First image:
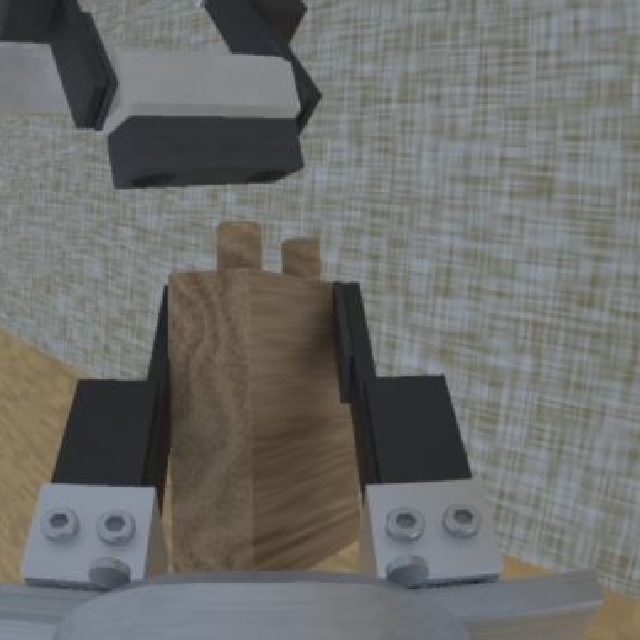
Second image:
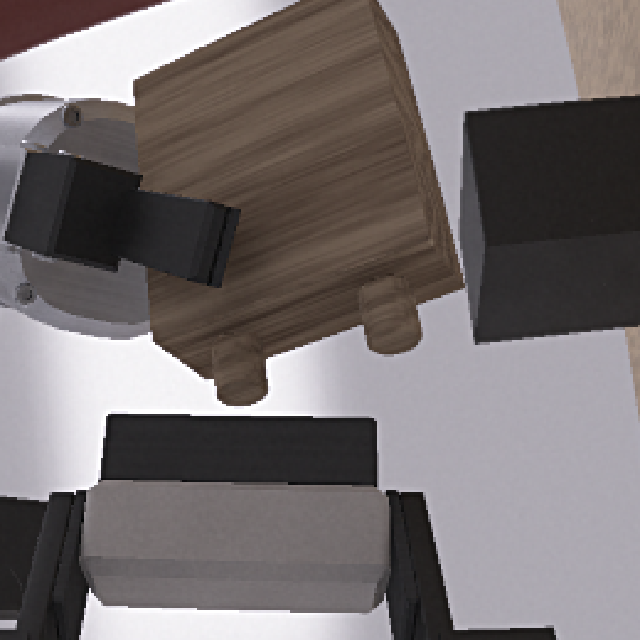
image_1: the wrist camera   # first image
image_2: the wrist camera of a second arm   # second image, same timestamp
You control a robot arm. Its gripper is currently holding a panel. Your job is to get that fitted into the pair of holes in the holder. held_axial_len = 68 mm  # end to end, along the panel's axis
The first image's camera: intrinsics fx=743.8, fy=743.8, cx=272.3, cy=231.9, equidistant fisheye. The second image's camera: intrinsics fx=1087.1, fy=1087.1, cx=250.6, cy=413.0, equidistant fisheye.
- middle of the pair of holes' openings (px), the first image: [212, 178]
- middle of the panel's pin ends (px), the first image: [271, 232]
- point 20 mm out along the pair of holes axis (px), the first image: [229, 275]
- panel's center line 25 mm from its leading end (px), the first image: [273, 355]
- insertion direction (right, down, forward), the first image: [-0.18, -0.97, 0.14]
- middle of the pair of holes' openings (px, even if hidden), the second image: [241, 435]
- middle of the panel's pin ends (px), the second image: [317, 370]
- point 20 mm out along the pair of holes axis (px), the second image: [246, 324]
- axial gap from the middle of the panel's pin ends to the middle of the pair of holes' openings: 1.2 cm
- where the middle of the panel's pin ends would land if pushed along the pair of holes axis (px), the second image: [317, 440]
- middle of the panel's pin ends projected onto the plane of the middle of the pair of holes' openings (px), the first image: [261, 175]

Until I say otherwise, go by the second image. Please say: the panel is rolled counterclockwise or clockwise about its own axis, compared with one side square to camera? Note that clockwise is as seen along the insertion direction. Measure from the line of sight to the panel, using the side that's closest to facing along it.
clockwise

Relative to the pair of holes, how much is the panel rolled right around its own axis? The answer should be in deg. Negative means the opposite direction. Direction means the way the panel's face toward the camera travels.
-27

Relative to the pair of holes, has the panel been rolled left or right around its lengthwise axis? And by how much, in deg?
27° left

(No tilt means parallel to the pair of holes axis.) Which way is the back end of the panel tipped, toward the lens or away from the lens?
Toward the lens

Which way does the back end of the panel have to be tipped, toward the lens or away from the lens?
Away from the lens

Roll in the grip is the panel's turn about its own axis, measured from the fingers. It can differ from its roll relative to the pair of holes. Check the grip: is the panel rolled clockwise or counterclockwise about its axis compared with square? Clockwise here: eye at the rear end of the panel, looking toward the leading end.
counterclockwise

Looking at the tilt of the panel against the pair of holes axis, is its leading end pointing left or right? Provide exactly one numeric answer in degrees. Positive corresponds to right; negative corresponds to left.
8

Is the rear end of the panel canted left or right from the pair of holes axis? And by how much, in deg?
8° left

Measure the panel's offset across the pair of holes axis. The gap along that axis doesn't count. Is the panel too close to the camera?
No.

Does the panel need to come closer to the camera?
Yes.

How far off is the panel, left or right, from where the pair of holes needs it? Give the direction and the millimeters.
11 mm right

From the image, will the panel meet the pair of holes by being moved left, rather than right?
Yes

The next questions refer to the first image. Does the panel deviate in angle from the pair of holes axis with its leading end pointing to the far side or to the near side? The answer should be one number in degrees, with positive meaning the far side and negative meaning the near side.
1
